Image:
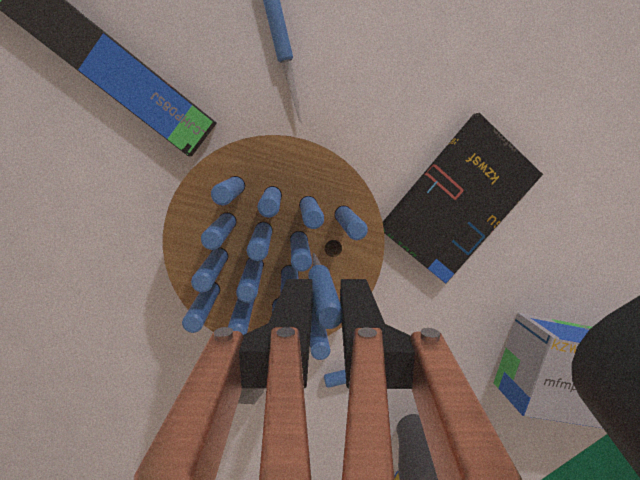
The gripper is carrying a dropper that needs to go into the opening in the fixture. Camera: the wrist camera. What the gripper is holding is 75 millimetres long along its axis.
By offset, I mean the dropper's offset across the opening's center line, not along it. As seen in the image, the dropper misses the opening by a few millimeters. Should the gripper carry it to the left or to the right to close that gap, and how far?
To the right, 11.1 mm
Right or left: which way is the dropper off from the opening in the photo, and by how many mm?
Left, 11.1 mm
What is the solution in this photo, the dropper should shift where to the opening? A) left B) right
B
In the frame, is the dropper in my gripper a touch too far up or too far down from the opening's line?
up
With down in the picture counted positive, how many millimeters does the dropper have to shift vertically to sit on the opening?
0.8 mm
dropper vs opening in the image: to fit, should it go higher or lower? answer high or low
low
